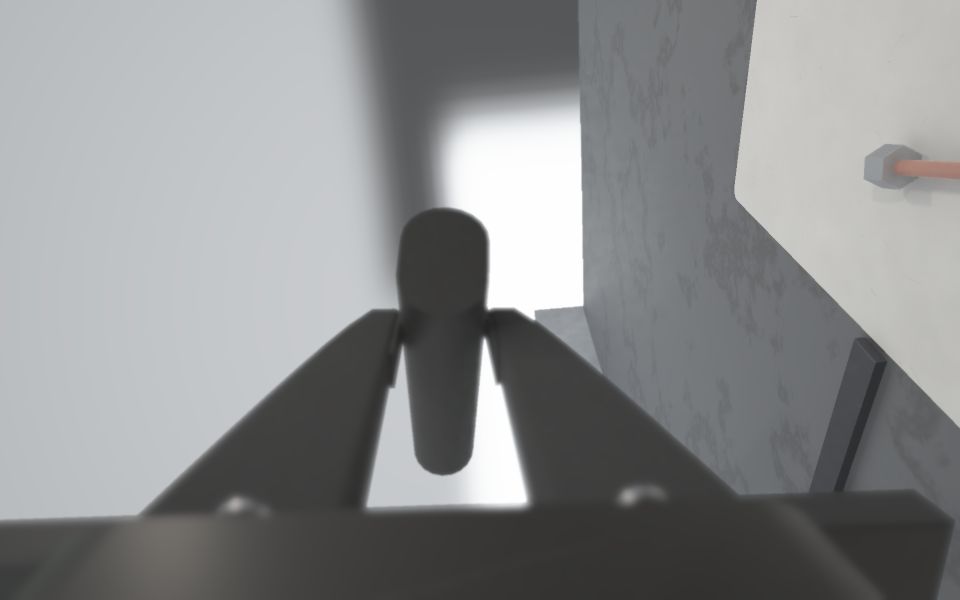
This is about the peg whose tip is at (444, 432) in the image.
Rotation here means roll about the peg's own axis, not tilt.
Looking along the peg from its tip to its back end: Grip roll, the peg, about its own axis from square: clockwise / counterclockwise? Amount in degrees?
counterclockwise, 3°

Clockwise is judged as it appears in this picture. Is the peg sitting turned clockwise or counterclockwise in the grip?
clockwise
